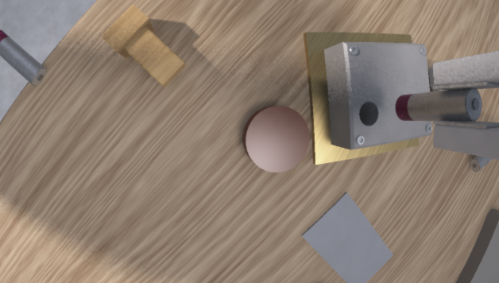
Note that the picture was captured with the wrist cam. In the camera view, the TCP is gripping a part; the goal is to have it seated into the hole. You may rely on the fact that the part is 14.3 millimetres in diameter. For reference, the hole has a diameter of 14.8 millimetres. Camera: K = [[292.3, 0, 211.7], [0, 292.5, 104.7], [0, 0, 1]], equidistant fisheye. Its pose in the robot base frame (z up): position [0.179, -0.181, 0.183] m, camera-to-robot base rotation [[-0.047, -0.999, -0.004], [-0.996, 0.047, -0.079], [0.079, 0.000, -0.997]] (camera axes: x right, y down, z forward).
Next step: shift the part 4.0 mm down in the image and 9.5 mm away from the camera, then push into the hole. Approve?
Not yet. That move goes the wrong way. Swing the part's rear end 2 degrees down in the image, pivoting on its leading end. Move the part 4.0 mm down in the image and 9.5 mm towards the camera. Then slide it straight in.

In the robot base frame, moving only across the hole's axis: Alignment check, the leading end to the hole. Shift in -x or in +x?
-x

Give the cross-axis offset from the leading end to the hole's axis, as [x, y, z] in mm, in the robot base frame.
[-3.3, 9.8, 0.0]

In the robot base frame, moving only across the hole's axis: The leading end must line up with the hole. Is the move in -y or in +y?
+y

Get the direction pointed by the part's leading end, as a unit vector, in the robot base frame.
[-0.04, 0.00, -1.00]

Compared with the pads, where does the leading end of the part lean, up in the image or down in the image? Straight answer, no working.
down

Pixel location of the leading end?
x=404, y=107

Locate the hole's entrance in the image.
x=369, y=113

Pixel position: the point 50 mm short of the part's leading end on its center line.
x=474, y=104

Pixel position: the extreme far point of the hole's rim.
x=378, y=114

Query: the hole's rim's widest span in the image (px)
25 px

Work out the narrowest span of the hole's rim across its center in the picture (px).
19 px

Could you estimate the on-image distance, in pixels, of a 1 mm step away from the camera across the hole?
1.3

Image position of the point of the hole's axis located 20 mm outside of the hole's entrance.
x=389, y=114

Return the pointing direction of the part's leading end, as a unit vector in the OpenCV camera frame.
[-0.08, 0.04, 1.00]

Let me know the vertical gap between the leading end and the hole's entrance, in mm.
22.0 mm

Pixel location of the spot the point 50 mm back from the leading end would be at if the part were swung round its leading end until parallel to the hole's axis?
x=474, y=108

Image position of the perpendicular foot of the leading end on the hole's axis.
x=391, y=114

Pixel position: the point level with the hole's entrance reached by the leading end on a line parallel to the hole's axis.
x=381, y=107

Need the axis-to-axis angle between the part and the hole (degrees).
2 degrees
